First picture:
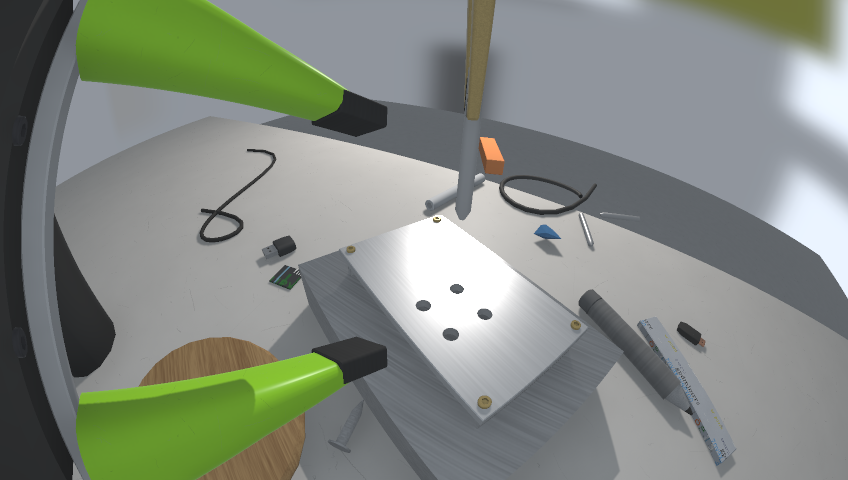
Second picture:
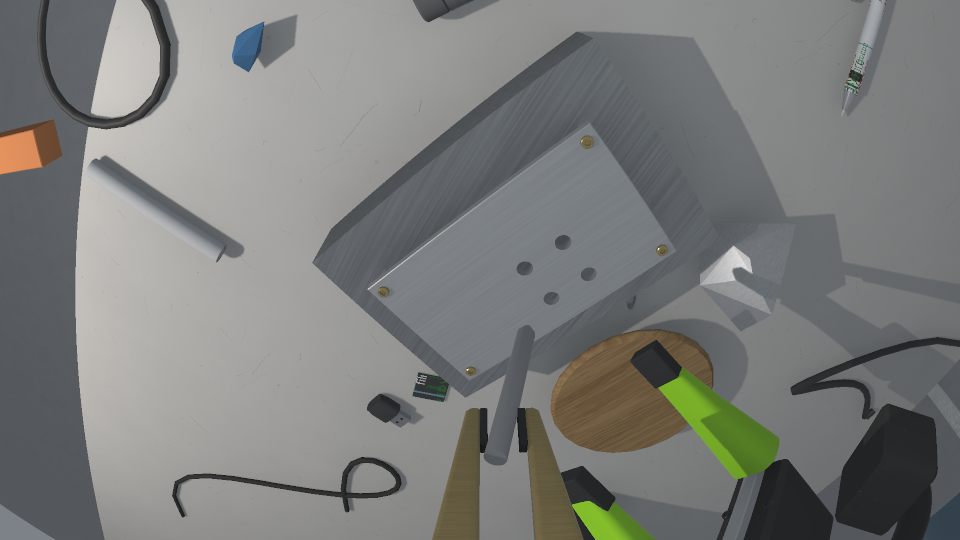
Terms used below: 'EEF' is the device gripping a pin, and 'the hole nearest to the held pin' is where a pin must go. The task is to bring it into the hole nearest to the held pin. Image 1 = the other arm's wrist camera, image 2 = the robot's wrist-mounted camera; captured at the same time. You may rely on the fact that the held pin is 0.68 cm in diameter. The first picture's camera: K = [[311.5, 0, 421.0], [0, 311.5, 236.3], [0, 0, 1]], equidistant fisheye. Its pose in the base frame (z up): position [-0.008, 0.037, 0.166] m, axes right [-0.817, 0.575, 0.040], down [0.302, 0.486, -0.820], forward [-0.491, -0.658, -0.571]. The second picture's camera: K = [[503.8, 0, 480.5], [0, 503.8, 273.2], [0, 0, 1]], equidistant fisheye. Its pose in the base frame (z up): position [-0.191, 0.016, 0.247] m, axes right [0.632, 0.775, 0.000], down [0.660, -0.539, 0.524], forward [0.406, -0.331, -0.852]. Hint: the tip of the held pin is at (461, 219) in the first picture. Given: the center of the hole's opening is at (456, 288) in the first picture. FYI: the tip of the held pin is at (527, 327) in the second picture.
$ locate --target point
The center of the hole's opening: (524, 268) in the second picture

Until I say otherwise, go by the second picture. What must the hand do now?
Tilt the pin's tail end 12° to the right and 3° further from the camera, pivoting on its tip. Shift the pin 2 mm to the right and 2 mm nearer to the camera. Then guide it straight in.
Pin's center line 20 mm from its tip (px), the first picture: (467, 173)
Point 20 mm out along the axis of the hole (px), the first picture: (461, 257)
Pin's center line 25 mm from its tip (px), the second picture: (517, 370)
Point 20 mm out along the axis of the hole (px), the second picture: (528, 293)
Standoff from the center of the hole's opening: 40 mm
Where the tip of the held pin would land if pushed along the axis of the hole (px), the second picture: (520, 272)
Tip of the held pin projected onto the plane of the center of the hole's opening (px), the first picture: (452, 286)
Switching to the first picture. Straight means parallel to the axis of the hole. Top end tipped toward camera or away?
away
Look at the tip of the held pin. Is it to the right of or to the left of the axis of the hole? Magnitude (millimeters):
Left, 2 mm
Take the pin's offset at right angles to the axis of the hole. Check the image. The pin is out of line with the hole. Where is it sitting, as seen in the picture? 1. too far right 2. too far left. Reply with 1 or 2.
2
